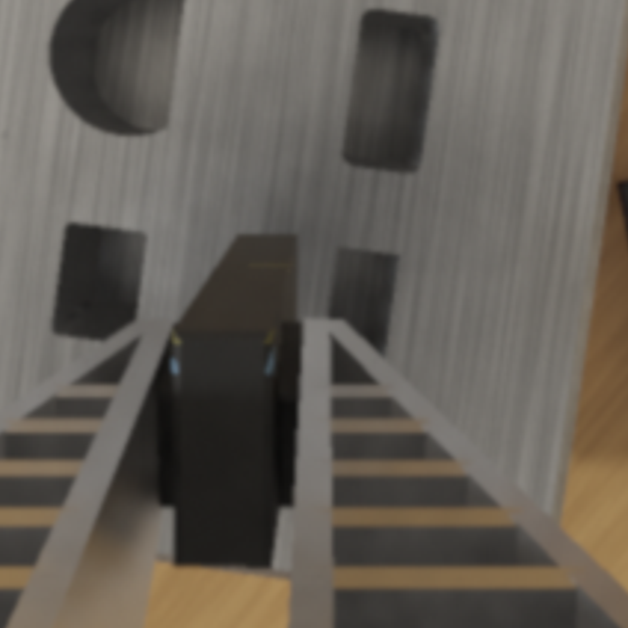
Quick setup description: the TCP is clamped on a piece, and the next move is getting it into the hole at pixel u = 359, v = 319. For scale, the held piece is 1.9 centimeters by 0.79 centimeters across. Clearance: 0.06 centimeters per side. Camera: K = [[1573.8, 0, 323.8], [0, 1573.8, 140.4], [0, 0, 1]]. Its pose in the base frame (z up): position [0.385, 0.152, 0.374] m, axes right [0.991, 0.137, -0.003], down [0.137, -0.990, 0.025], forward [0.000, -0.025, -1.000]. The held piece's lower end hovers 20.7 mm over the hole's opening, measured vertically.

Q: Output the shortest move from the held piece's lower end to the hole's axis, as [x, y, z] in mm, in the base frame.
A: [13.0, -2.9, 0.0]

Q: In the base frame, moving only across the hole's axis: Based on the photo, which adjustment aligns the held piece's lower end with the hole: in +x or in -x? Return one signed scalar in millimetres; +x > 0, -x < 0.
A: 13.0

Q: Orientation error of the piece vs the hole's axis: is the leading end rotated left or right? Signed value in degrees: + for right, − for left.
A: 0

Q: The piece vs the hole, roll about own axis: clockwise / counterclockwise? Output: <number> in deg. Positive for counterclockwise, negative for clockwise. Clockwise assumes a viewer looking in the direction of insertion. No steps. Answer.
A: 8

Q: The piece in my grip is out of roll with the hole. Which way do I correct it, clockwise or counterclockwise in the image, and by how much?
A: Clockwise, by 8°.

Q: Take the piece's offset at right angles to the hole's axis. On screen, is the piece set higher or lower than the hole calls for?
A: higher

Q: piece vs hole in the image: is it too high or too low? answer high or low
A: high

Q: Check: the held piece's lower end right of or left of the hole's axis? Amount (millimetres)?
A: 12.5 mm left
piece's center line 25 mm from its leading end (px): (258,335)
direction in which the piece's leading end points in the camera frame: [0.01, -0.03, 1.00]
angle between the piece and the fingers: 12°
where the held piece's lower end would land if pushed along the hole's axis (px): (273,287)
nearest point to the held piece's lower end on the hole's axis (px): (362,341)
